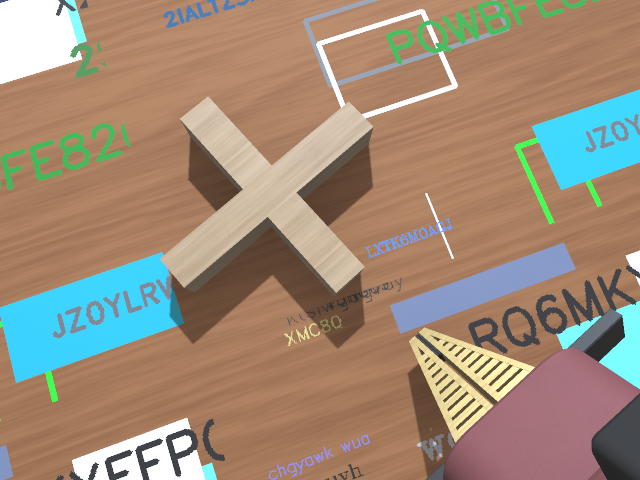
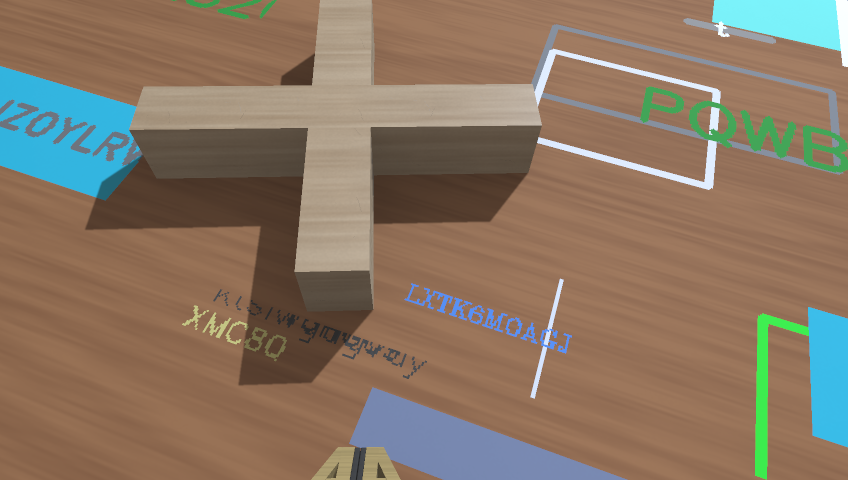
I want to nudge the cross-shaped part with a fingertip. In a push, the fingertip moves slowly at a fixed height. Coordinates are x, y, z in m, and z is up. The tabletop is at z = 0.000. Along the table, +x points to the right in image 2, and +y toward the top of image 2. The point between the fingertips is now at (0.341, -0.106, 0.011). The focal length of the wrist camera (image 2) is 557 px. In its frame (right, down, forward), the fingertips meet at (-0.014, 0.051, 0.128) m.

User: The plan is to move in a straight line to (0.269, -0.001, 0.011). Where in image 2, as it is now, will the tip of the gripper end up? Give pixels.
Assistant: (161, 124)

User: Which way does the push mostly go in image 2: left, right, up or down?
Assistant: up

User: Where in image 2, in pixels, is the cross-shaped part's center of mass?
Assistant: (343, 131)

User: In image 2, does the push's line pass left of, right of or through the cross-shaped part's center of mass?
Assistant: Left of it

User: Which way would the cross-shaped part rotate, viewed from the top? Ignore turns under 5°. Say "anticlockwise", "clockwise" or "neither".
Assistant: clockwise

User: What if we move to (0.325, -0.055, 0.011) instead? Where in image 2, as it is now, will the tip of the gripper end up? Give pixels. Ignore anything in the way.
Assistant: (313, 269)
